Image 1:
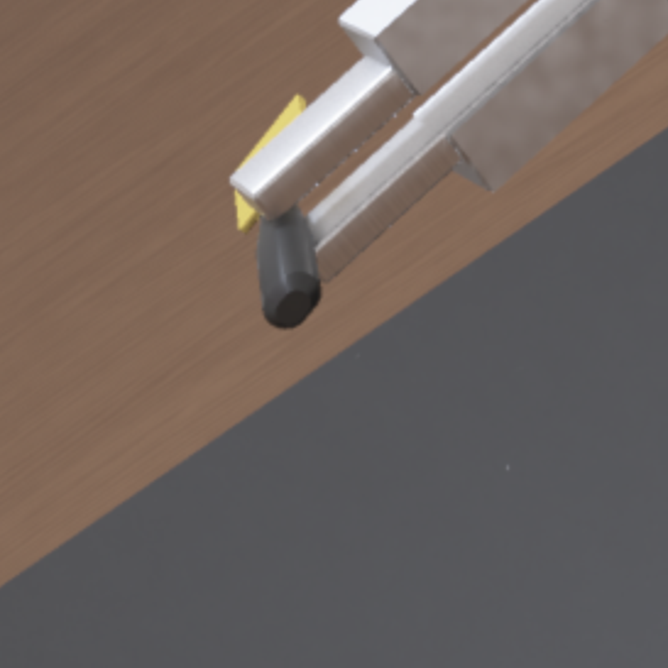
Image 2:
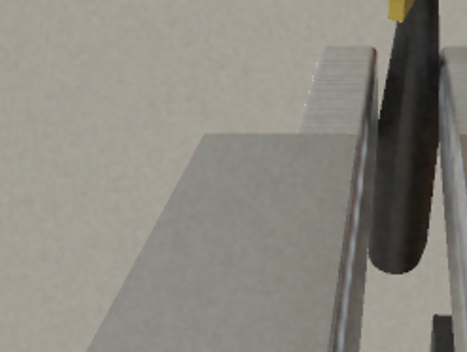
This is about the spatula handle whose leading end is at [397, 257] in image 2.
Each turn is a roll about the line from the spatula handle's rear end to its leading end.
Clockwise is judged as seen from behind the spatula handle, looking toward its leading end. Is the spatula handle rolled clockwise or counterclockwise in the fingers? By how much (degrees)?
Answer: clockwise, 17 degrees
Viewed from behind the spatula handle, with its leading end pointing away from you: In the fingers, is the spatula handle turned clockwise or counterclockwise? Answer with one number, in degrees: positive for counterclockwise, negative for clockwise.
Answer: -17
